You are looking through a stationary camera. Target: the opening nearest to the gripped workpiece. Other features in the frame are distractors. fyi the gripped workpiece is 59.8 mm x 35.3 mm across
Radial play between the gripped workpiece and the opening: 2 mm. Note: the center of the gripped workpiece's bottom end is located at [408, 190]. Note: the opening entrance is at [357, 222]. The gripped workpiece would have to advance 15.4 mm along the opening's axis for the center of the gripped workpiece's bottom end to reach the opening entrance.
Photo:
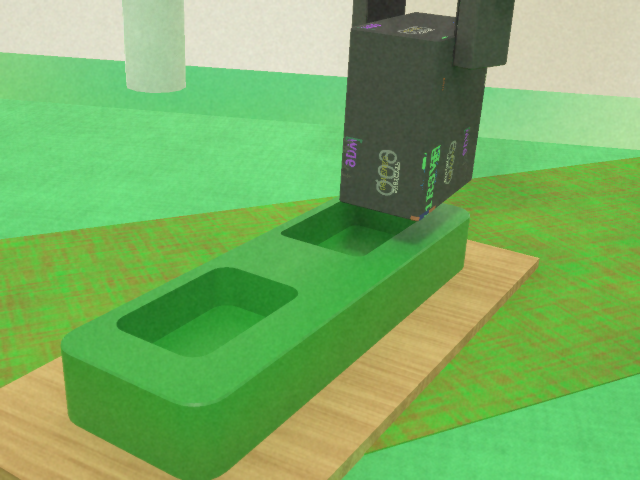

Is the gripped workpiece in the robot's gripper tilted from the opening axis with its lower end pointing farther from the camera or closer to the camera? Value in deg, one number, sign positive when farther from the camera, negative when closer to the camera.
+1
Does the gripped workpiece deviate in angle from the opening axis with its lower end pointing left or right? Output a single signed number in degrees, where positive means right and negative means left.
-1
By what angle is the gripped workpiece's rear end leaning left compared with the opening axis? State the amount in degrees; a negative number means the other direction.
-1
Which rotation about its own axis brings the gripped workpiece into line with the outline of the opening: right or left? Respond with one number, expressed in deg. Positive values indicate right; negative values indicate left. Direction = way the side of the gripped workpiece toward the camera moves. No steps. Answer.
-3
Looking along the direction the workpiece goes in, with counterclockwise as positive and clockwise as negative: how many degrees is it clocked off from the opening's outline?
3°
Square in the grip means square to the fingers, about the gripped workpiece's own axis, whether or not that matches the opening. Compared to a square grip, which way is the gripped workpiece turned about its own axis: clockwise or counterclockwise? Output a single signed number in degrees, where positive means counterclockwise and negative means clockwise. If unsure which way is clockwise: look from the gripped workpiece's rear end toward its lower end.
+18
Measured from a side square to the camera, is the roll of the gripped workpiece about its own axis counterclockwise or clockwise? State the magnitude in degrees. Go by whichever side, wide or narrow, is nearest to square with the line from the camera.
22° clockwise
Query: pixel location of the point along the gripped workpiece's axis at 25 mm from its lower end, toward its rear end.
[414, 132]
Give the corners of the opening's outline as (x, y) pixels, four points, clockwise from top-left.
[276, 233], [355, 193], [431, 211], [360, 258]
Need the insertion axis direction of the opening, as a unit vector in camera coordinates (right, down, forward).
[-0.04, 0.92, 0.39]
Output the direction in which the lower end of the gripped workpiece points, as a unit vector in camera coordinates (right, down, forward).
[-0.05, 0.91, 0.41]
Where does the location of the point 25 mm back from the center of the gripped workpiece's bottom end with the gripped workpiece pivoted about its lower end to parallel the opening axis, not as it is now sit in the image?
[413, 132]
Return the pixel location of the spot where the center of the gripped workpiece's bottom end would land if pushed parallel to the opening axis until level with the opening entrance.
[405, 224]
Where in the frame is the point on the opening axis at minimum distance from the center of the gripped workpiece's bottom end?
[360, 188]
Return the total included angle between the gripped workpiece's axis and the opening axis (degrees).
2
